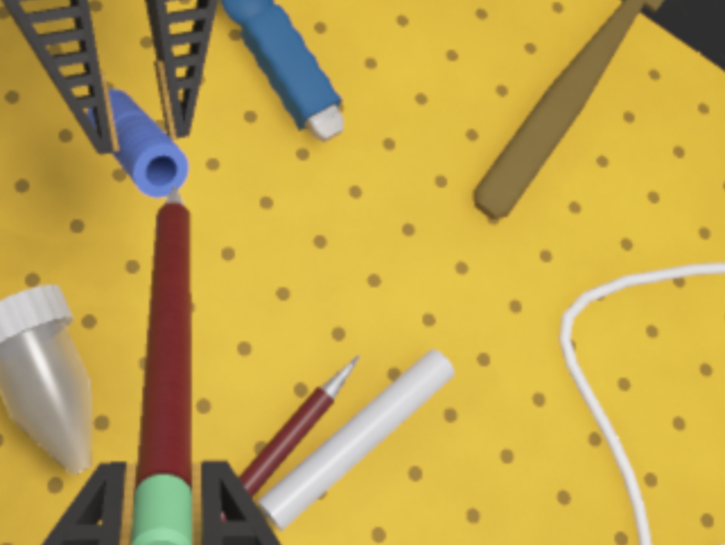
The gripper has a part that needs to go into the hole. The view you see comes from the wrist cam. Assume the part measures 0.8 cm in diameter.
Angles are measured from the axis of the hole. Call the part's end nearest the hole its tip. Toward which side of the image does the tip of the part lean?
Right
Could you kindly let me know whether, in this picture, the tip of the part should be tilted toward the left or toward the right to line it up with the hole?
The tip should be tilted toward the left.
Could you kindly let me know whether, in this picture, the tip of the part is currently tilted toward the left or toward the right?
The tip is tilted toward the right.
